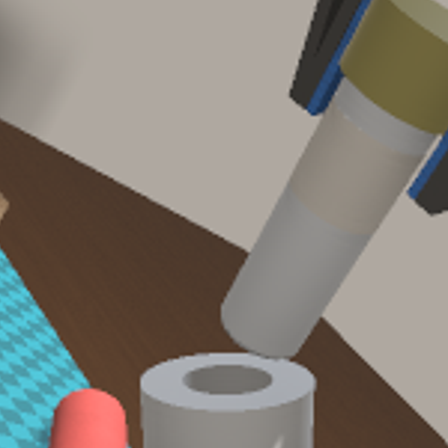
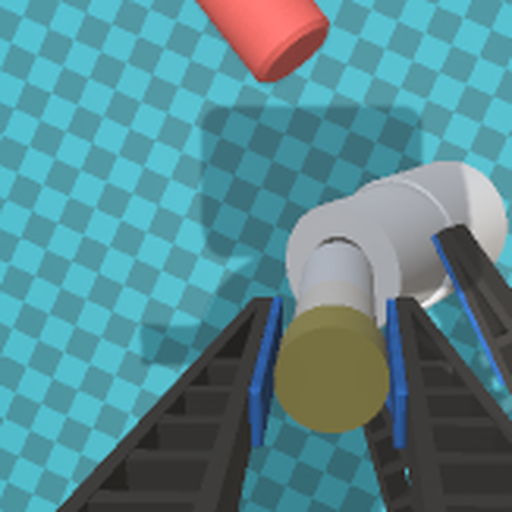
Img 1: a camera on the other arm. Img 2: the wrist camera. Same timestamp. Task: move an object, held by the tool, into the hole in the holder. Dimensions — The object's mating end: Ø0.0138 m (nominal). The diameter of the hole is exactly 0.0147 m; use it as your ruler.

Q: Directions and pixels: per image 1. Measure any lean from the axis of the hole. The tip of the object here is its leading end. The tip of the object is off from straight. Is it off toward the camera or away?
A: away
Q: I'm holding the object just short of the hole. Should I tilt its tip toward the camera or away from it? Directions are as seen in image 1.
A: Toward the camera.
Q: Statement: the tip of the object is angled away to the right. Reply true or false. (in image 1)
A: false
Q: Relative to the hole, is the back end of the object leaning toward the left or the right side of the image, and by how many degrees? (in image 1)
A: Toward the right side, 25 degrees
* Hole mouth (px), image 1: [227, 379]
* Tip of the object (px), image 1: [258, 331]
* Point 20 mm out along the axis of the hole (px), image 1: [226, 252]
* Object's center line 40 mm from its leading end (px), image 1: [400, 91]
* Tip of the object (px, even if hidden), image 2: [337, 274]
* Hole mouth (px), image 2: [340, 271]
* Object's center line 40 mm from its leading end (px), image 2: [333, 356]
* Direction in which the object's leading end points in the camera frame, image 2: [0.02, -0.36, 0.93]
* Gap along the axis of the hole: 8.1 mm
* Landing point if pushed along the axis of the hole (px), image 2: [359, 265]
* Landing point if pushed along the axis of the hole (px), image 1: [257, 380]
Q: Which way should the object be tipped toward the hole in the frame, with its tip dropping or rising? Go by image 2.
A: dropping
